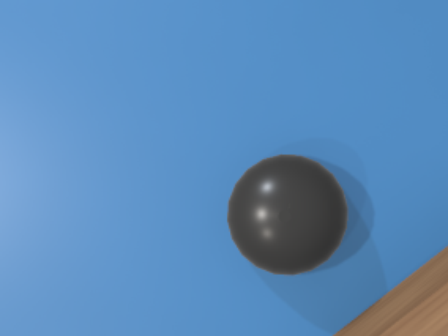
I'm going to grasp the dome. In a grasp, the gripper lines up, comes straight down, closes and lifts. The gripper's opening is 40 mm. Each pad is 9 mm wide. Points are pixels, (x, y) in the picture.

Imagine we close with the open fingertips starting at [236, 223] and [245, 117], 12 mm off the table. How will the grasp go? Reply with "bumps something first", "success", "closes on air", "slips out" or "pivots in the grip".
bumps something first
